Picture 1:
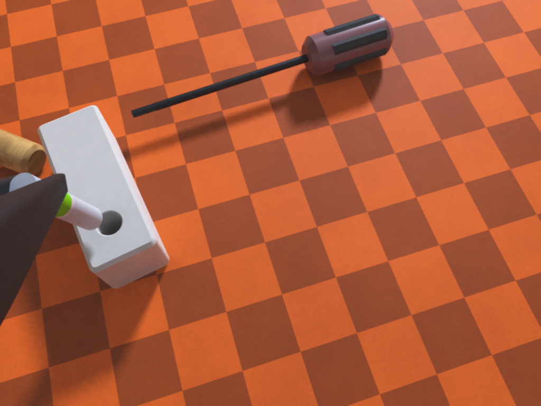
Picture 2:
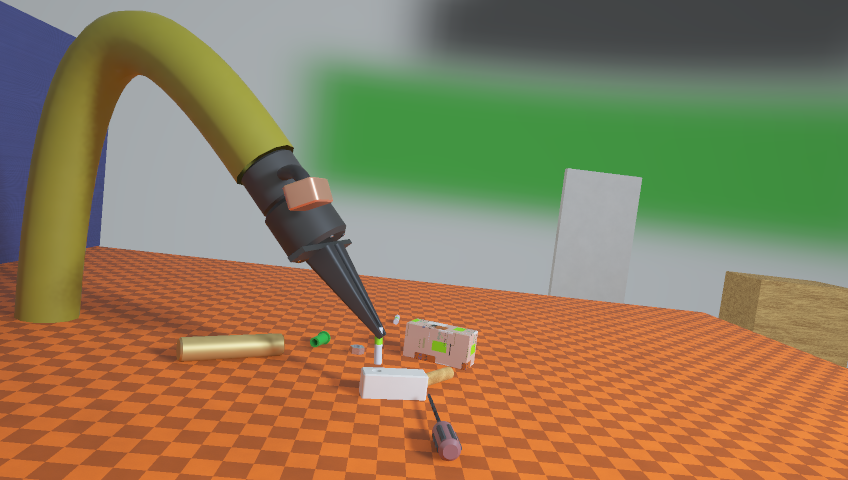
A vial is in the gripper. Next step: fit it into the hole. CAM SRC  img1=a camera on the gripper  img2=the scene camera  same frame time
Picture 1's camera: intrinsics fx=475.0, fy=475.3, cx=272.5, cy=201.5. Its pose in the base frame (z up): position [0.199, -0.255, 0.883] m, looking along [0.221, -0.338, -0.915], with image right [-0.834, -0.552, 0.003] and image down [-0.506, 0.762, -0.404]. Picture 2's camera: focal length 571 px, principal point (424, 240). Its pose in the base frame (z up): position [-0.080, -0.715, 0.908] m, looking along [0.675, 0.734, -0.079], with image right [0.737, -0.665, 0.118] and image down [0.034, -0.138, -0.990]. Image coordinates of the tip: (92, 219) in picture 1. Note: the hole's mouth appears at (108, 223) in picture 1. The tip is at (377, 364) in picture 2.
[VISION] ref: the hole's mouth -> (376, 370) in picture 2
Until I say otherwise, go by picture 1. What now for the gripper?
Tilt the vial's upper end 9° right and 8° toward the top of the picture, pivoting on its tip. Shift the vial 4 mm right and 1 mm toward the top of the picture. Then guide it straight in.
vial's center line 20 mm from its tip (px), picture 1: (59, 203)
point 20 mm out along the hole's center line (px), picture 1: (89, 200)
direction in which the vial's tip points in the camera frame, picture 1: [0.15, 0.27, 0.95]
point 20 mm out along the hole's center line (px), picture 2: (378, 351)
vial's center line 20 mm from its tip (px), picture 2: (378, 344)
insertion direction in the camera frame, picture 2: [-0.12, 0.99, 0.08]
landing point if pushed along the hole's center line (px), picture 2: (377, 369)
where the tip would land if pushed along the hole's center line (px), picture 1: (98, 225)

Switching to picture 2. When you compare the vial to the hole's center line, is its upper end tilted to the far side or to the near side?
far side

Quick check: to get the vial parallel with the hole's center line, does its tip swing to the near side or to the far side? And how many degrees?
11° to the far side

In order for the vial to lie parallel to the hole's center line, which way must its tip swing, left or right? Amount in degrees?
5° left

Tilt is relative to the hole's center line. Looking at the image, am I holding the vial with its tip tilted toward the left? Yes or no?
No
